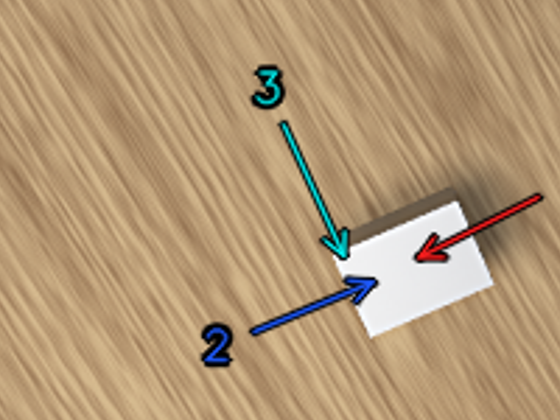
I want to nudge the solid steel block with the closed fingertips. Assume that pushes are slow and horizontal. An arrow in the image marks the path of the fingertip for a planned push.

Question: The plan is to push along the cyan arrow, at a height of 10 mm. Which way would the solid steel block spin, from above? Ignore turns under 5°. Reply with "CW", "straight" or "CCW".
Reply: CCW
